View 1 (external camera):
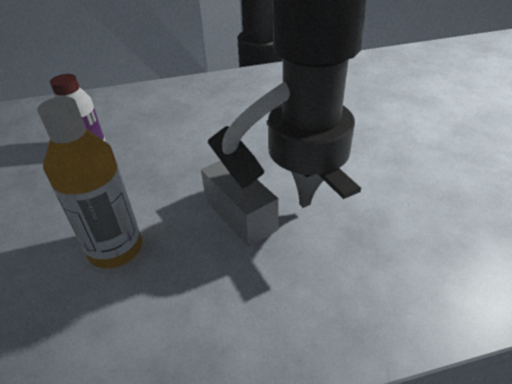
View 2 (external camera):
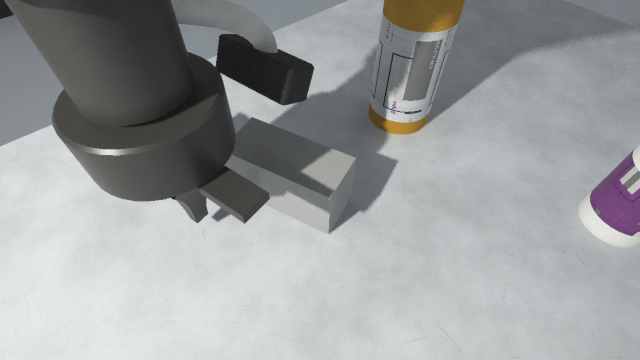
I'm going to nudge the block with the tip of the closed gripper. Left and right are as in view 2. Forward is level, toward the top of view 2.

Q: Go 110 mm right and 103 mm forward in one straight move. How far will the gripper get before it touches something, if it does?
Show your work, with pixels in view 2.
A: Path of the gripper's tip: (199, 216) to (346, 119)
Height above the table: 13 mm to 13 mm
After 30 mm, a finger hits the block at (222, 150).
Answer: About 30 mm
